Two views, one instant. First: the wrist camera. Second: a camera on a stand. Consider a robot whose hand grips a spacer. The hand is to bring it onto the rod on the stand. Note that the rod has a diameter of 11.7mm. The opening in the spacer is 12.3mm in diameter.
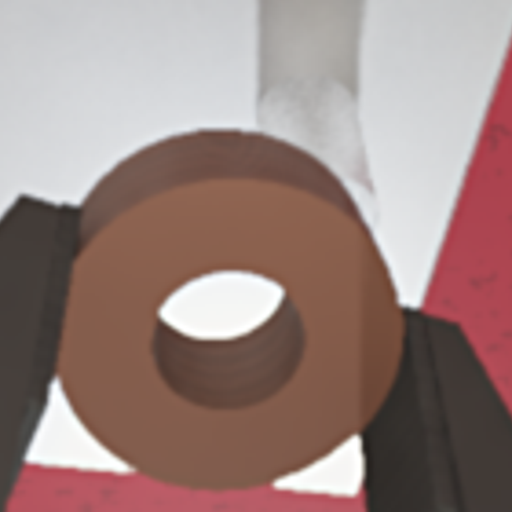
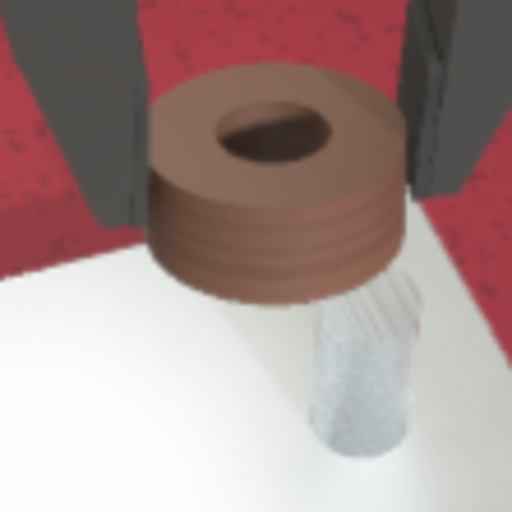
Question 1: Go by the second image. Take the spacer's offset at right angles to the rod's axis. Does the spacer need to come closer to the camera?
No.
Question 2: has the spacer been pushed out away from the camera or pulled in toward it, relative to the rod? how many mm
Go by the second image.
pulled in toward the camera, 2.9 mm
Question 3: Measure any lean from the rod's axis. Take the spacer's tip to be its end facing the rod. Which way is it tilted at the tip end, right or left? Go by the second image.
right
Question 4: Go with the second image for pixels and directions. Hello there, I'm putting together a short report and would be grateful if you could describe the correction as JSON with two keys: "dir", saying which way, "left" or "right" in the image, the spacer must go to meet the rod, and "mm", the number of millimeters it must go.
{"dir": "right", "mm": 11.2}
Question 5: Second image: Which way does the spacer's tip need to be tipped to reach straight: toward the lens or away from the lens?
Away from the lens, by 12°.
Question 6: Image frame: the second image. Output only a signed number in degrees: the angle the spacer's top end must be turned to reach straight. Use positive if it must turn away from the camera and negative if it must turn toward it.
-12
